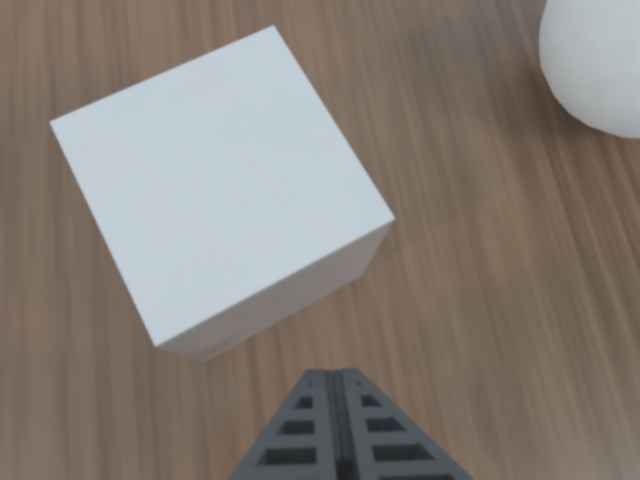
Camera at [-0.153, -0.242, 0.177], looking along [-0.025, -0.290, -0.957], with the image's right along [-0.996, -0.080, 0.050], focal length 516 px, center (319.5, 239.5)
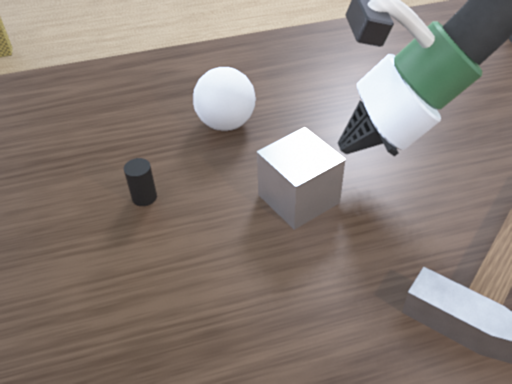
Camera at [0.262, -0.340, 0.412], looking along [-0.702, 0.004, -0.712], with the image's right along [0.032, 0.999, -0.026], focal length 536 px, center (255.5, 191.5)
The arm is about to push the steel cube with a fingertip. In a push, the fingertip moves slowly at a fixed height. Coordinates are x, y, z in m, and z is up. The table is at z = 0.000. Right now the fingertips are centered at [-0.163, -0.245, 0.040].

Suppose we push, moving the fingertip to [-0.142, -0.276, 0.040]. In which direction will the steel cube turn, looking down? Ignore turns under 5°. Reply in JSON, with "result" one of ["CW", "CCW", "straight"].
{"result": "straight"}

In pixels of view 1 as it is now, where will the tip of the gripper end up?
[264, 261]

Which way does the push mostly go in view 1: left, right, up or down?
up

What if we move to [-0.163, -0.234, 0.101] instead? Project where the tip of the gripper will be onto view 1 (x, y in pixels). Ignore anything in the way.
[357, 462]

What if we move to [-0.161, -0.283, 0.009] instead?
[328, 267]

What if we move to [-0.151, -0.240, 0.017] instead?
[286, 400]

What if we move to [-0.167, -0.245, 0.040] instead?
[347, 384]

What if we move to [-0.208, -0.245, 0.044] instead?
[513, 398]

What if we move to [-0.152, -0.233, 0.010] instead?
[287, 423]

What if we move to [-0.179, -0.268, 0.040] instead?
[398, 302]
